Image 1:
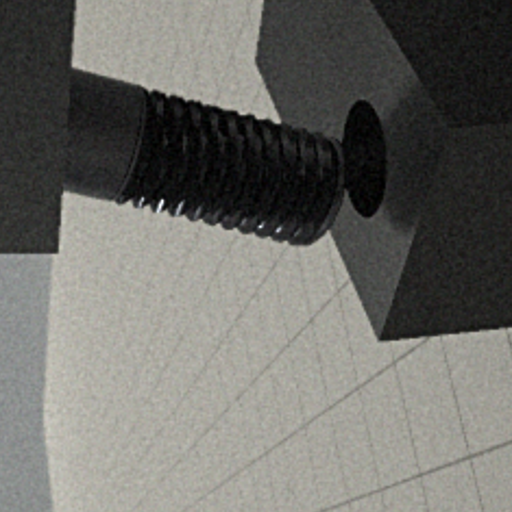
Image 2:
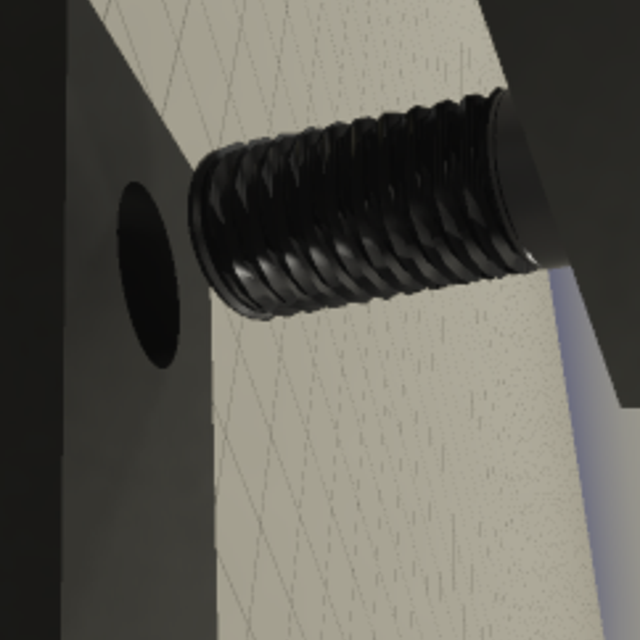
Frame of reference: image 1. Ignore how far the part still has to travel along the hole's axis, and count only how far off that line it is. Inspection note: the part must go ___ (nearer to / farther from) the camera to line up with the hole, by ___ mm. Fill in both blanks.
Farther from, 1.2 mm

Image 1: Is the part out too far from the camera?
No

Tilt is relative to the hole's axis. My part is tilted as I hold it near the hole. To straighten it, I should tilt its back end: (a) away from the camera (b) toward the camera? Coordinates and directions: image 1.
a

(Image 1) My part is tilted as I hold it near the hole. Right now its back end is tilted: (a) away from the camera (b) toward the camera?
b

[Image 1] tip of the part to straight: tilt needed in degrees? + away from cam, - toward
-9°

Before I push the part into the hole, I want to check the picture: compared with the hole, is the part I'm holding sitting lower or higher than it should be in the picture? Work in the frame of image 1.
lower

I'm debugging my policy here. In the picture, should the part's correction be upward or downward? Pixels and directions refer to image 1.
Upward

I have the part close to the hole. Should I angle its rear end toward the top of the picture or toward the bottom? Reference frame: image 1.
Bottom

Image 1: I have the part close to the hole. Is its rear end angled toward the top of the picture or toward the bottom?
Top

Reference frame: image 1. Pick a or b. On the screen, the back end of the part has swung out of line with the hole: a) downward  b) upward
b
